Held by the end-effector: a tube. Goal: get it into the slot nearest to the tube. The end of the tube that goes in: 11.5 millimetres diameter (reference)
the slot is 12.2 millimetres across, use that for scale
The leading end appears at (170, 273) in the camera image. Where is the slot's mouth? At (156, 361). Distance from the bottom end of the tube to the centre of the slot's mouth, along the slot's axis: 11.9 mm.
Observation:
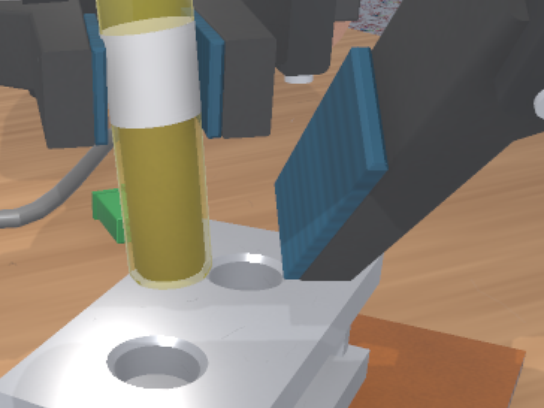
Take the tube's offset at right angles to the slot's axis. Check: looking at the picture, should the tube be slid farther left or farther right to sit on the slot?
Farther left

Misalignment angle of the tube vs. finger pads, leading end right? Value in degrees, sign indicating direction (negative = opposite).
5

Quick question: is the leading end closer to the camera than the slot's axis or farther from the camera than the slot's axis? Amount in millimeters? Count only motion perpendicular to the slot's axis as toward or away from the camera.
Farther, 4.1 mm

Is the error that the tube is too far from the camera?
Yes

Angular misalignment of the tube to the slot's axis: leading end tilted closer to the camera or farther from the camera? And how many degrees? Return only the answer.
Closer, 2°

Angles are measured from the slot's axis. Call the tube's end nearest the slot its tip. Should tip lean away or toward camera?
away

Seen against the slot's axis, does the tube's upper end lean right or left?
Left

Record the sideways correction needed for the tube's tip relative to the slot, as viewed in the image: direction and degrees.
Left, 6°
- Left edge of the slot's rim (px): (113, 360)
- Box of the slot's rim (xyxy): [114, 339, 200, 384]
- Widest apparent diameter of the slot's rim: 86 px
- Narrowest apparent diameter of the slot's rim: 45 px
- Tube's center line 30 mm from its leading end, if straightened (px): (173, 53)
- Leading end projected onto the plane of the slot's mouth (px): (170, 346)
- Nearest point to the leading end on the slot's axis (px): (157, 286)
